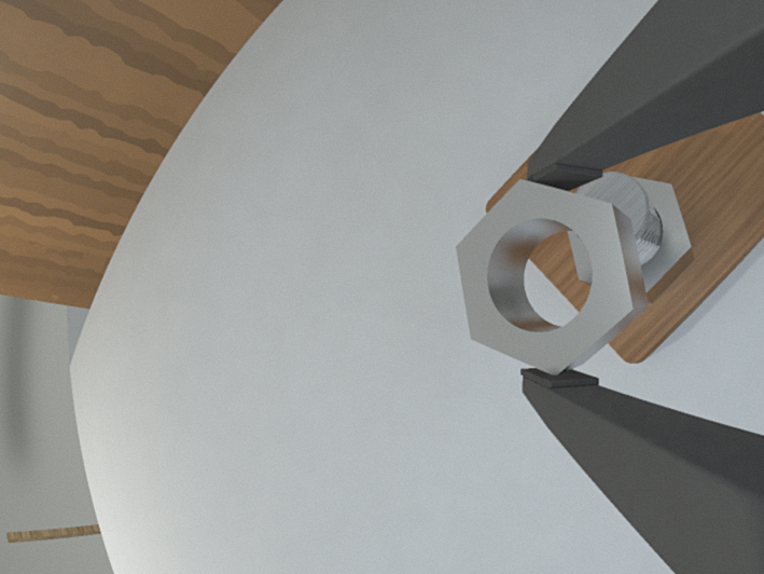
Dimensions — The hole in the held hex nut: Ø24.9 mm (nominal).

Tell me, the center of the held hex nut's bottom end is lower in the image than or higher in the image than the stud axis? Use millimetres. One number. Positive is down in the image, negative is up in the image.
20.9
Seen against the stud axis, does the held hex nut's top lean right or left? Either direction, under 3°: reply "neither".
neither
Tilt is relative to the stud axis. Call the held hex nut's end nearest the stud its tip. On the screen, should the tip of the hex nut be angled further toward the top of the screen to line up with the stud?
No
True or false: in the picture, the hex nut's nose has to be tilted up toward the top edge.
False
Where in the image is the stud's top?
(608, 208)
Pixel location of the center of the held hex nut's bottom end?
(568, 278)
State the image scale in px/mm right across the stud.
3.5
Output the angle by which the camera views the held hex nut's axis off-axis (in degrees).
19
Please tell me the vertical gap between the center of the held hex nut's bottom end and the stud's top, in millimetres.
9.5
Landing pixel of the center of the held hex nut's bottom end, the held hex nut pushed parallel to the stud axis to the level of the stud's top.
(578, 284)
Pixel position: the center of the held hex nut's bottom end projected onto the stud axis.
(599, 197)
